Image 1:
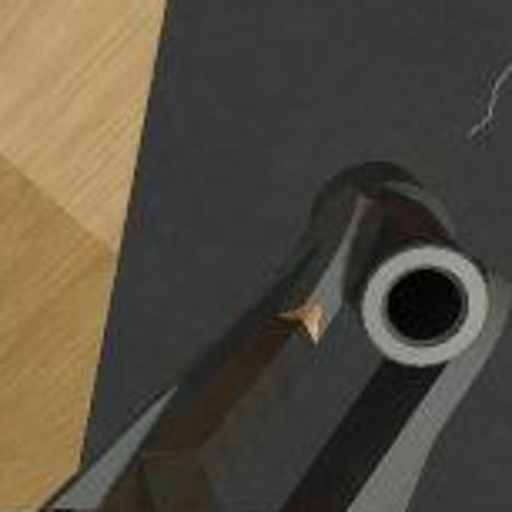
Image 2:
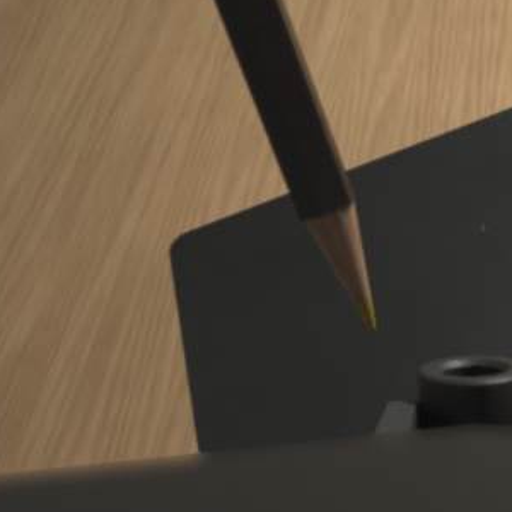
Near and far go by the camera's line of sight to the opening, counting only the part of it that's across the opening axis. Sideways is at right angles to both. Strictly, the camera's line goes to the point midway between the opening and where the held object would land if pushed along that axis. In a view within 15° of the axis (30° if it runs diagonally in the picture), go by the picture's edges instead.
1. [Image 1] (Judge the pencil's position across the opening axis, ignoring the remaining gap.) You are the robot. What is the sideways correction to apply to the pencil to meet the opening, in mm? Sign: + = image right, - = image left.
+10.8 mm

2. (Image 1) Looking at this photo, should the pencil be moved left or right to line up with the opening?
It should be moved right.

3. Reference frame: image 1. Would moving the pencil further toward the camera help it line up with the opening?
No

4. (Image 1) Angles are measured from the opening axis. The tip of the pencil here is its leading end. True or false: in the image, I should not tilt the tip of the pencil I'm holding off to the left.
False
